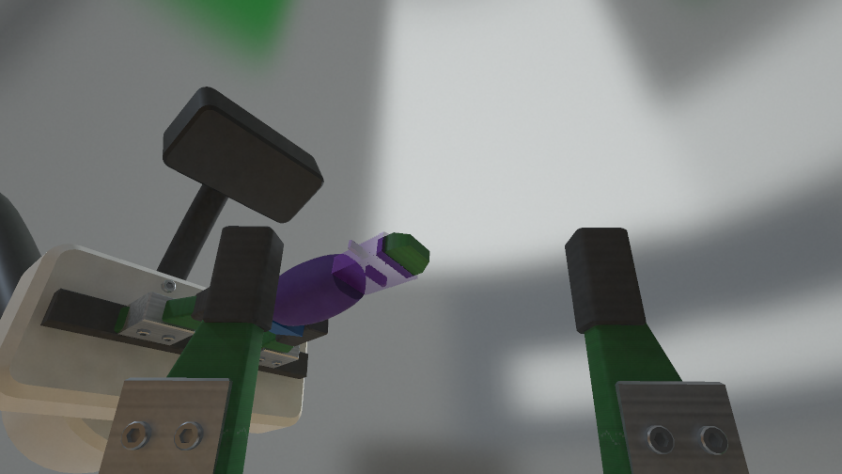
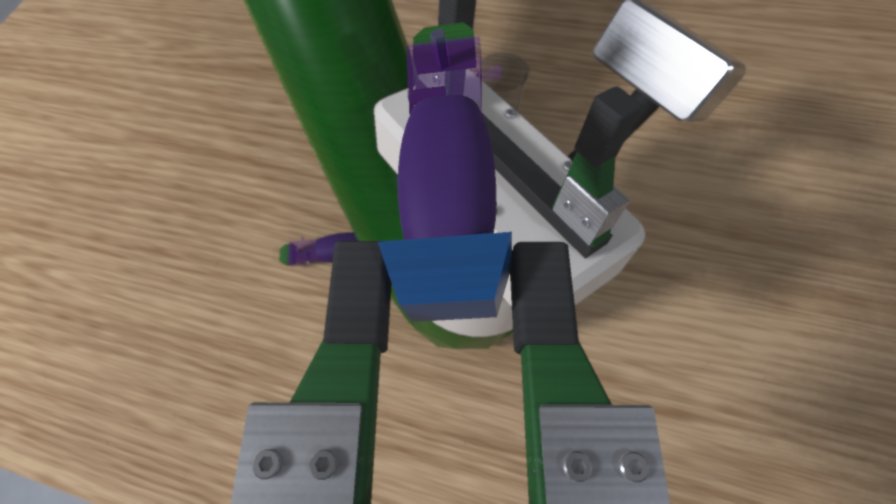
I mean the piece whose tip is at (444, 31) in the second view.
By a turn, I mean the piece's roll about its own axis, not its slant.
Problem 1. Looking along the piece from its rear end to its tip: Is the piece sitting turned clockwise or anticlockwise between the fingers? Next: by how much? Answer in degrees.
7 degrees anticlockwise
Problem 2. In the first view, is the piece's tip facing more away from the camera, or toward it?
toward
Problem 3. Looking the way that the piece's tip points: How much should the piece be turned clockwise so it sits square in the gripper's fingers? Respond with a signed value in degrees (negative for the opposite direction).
7
